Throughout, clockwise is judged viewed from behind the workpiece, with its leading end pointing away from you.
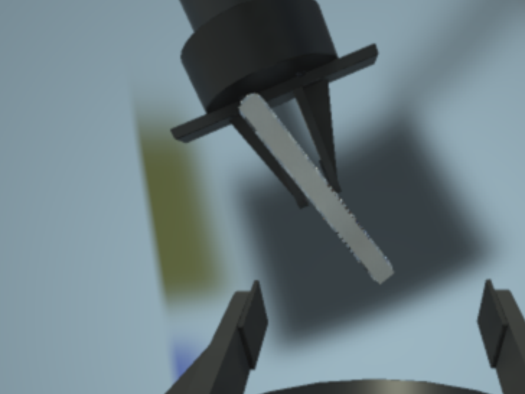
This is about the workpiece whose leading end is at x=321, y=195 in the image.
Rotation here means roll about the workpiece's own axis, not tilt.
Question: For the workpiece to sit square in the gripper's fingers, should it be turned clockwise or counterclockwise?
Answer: Counterclockwise

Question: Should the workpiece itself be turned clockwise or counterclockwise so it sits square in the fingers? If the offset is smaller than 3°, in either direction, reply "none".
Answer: Counterclockwise
